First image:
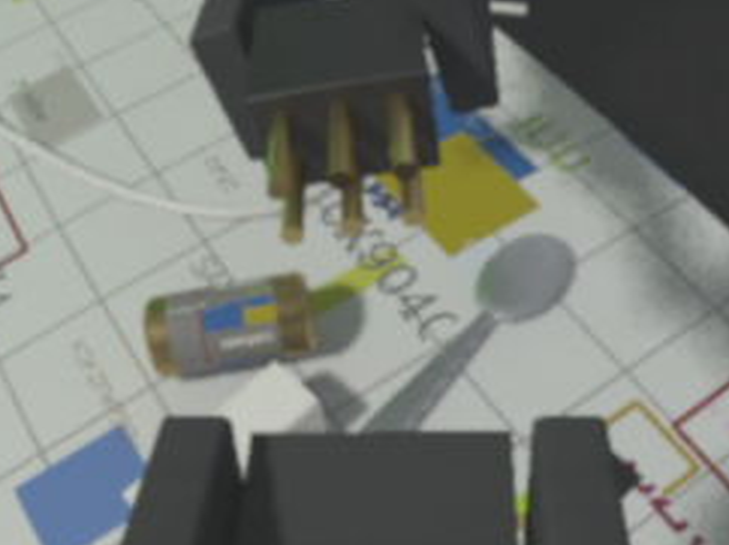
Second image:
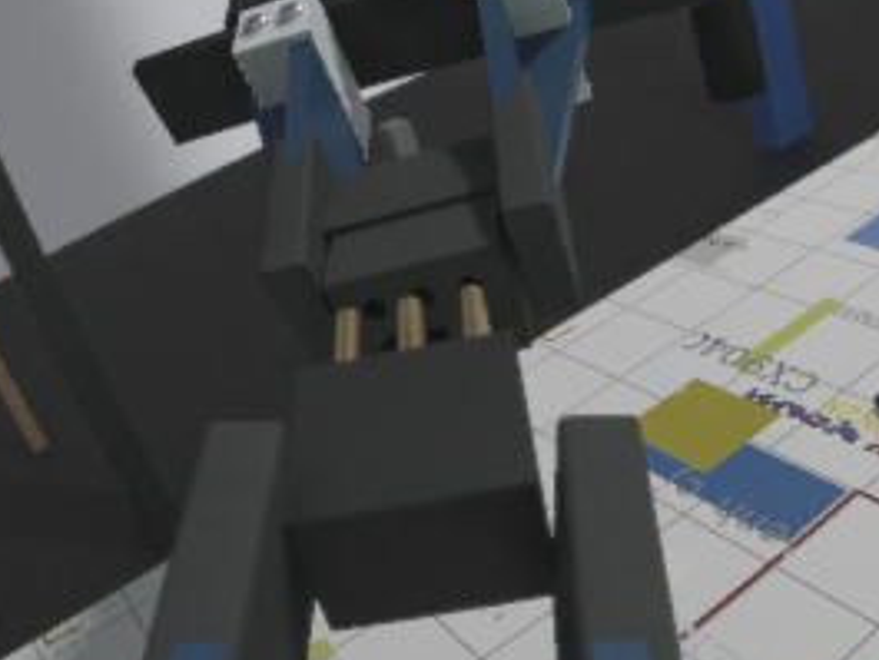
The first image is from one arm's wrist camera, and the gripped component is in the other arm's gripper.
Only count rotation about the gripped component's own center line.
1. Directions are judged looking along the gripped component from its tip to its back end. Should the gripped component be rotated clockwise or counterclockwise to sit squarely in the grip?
Counterclockwise
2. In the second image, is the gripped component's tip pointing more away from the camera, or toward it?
Away
